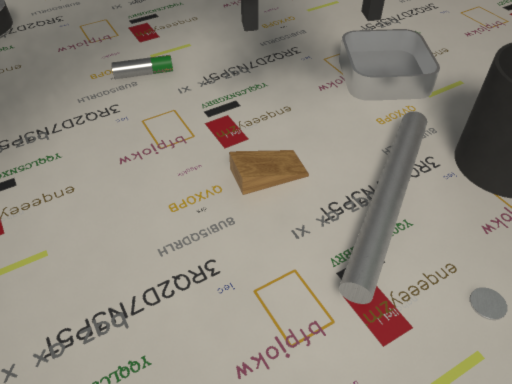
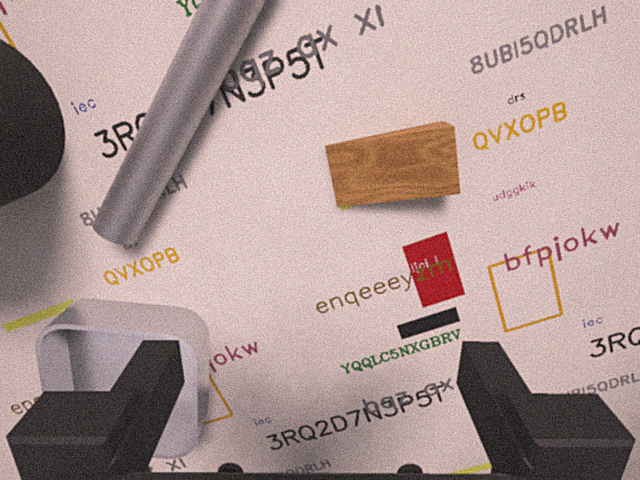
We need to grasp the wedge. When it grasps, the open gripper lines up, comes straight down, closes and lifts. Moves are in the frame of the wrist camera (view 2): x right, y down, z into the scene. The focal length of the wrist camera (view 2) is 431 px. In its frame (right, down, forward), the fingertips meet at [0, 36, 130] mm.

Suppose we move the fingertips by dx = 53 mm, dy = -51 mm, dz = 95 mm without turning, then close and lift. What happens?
The fingers miss it, and close on air.
